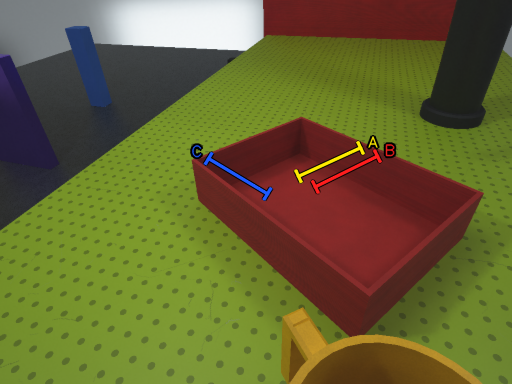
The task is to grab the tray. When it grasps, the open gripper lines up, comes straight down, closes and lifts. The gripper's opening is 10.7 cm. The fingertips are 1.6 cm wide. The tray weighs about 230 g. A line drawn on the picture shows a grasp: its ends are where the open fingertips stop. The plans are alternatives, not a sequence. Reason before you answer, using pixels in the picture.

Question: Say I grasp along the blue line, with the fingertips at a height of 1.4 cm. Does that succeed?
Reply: Open fingertips: [208, 158] and [267, 193]
Way in: clear.
The fingers overlap it by 4.0 cm from their tips.
Width at the pads: 0.4 cm
Once gripped, the pads press on it head-on.
Weight: about 230 g
Center of mass: [320, 204], 11.0 cm horizontally from the middle of where it's gripped
The pads can hold that.
Answer: Yes

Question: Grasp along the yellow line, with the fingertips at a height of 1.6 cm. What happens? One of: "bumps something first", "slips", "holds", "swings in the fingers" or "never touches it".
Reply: Open fingertips: [298, 176] and [360, 147]
Way in: clear.
The fingers overlap it by 3.8 cm from their tips.
Width at the pads: 0.4 cm
Once gripped, the pads press on it head-on.
Weight: about 230 g
Center of mass: [320, 204], 9.2 cm horizontally from the middle of where it's gripped
The pads can hold that.
Answer: holds
